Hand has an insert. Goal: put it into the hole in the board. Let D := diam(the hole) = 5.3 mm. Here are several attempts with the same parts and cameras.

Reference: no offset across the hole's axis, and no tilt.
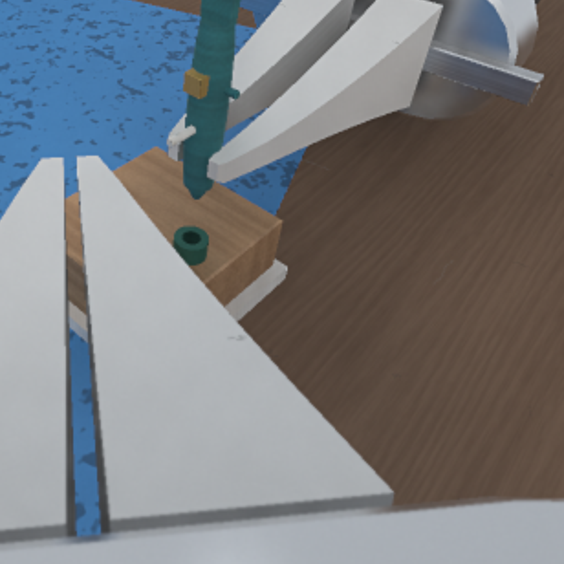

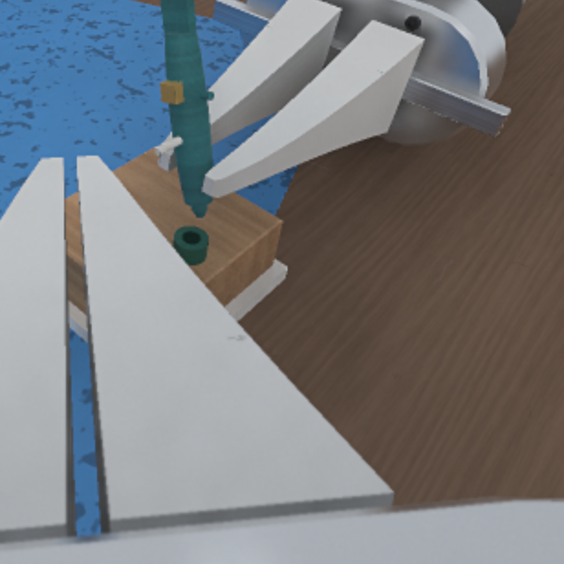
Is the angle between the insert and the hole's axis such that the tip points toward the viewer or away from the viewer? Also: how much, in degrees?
13° toward
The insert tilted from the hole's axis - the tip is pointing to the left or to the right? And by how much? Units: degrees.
12° right
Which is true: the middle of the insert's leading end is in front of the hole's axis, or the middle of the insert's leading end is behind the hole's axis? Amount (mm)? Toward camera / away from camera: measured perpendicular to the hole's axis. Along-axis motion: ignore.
0.4 mm behind

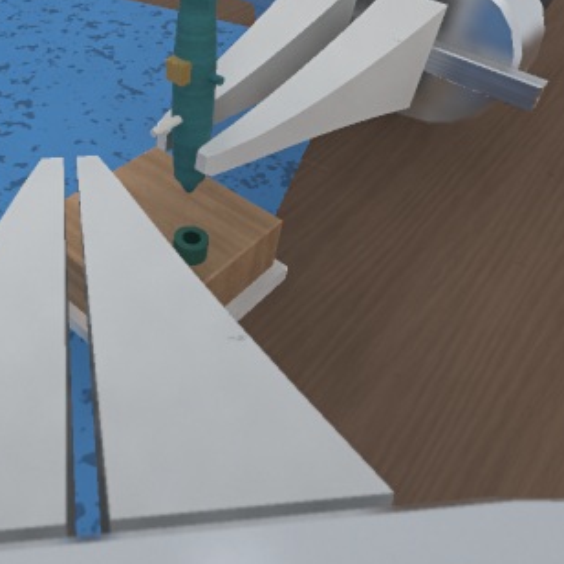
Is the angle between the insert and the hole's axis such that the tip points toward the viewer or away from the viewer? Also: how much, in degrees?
0°
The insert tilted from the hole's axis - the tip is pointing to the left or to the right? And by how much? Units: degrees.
3° right
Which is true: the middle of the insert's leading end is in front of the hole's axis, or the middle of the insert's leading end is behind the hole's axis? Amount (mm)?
3.5 mm in front
